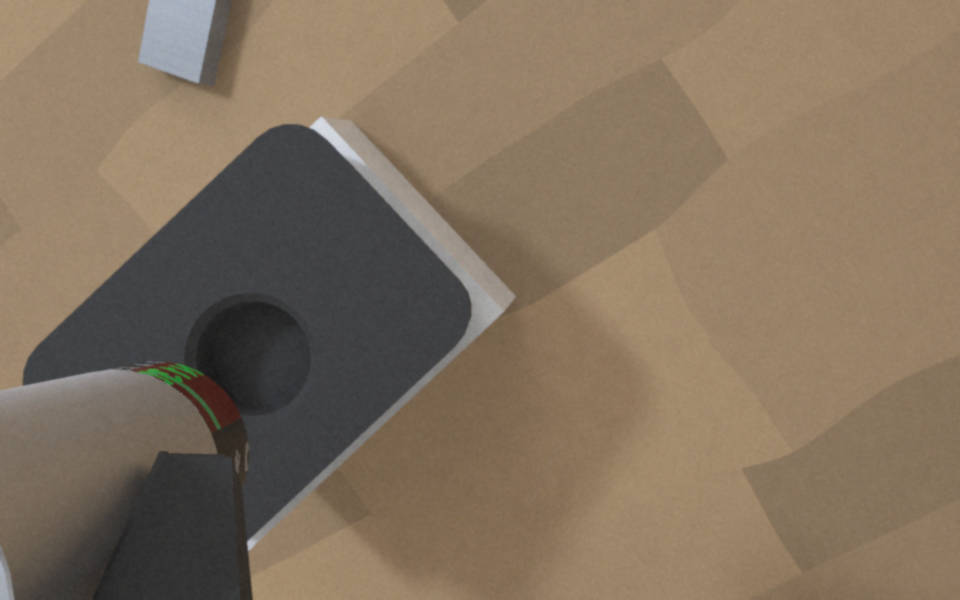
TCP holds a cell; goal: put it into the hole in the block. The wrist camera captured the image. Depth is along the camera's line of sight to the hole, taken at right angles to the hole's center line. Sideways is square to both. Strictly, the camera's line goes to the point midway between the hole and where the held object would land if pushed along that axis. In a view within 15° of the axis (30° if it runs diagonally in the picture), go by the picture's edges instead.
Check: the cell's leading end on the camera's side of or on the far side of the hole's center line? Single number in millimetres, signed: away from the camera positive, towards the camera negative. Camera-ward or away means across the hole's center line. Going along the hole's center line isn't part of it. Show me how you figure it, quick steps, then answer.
Leading end at (158, 452), hole at (250, 359)
Gap along the axis ≈ 64.4 mm
Pushed straight in, it lands at (285, 389)
Its miss has a component of 22.1 px towards the camera
Scale that way ≈ 4.25 px/mm
Offset = 22.1 / 4.25 = 5.2 mm
So: -5.2
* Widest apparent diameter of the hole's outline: 116 px
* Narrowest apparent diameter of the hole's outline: 115 px
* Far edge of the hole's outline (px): (196, 379)
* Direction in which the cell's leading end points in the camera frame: [0.00, -0.02, 1.00]
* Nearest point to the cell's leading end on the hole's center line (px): (99, 402)
